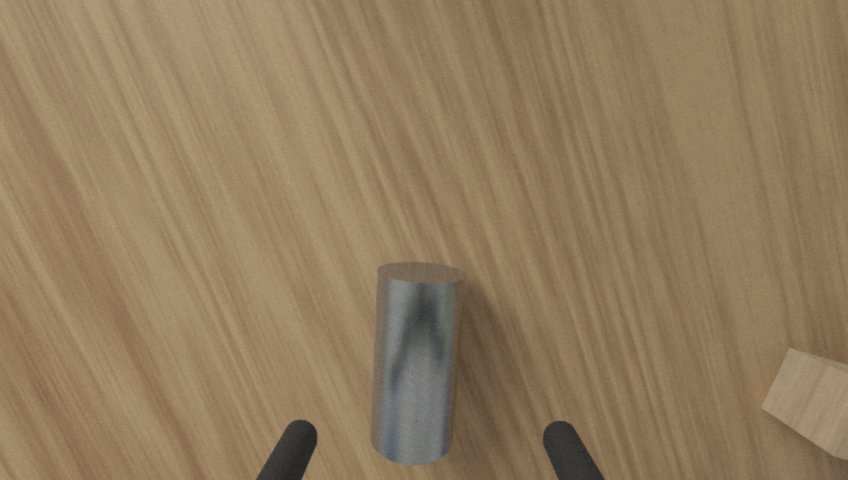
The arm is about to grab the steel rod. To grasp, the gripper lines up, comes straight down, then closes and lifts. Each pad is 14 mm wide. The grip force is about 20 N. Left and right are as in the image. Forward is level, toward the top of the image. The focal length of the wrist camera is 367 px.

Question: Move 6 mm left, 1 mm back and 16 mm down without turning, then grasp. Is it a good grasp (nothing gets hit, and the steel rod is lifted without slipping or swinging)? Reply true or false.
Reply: false

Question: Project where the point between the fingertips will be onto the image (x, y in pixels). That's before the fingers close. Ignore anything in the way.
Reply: (416, 412)

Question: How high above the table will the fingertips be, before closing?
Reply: 34 mm

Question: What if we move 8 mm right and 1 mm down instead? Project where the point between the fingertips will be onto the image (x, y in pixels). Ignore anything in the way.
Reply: (451, 435)

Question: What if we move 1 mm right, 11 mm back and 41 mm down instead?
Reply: (432, 399)
